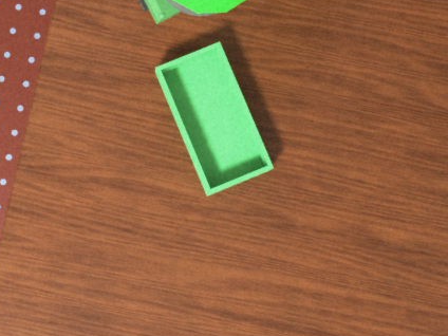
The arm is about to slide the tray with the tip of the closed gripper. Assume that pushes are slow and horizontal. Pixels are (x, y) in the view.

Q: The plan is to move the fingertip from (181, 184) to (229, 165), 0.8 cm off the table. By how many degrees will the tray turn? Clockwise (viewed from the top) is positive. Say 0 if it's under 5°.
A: -22

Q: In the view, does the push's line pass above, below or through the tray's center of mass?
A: Below it

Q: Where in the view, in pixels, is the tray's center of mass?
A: (213, 119)

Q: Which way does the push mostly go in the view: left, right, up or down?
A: right
